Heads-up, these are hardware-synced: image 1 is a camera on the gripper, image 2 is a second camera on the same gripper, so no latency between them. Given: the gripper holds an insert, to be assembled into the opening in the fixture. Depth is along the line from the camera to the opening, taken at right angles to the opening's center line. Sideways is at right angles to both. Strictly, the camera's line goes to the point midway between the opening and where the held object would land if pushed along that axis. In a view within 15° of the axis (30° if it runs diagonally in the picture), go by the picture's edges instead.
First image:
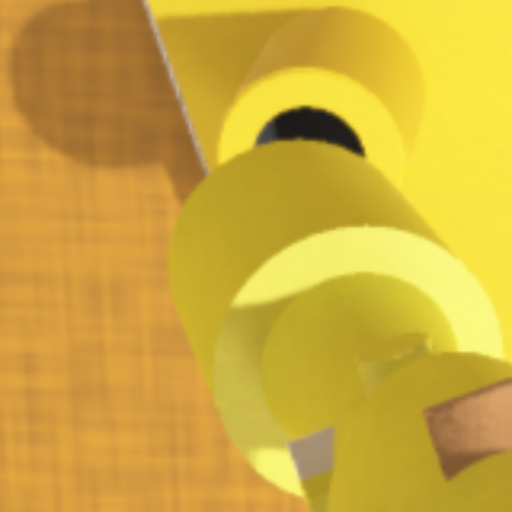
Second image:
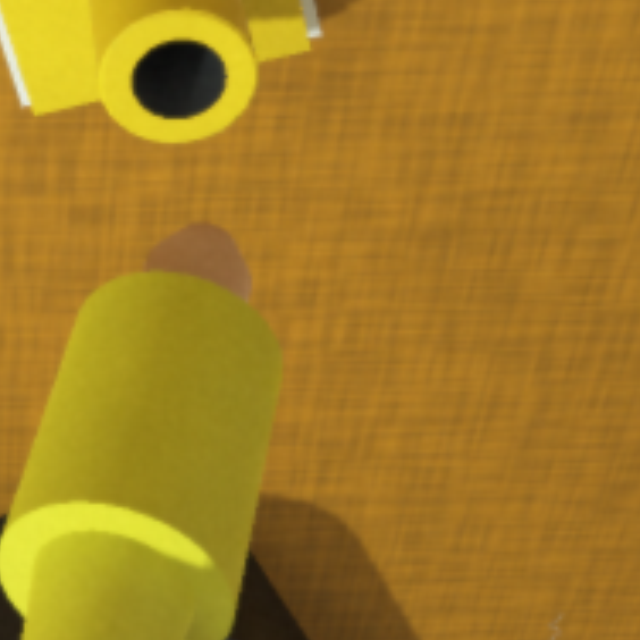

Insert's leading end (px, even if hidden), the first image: [267, 218]
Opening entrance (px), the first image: [309, 161]
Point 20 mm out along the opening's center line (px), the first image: [276, 236]
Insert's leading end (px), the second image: [206, 245]
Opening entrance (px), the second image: [179, 79]
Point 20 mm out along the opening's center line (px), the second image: [202, 201]
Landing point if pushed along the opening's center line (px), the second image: [179, 100]
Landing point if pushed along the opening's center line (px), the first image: [306, 133]
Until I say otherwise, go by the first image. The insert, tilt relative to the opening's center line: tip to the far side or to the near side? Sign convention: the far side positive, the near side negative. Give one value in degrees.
10.8
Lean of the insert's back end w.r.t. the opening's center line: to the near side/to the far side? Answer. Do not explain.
Near side
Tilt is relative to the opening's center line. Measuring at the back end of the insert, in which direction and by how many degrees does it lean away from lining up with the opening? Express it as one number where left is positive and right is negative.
-13.5°
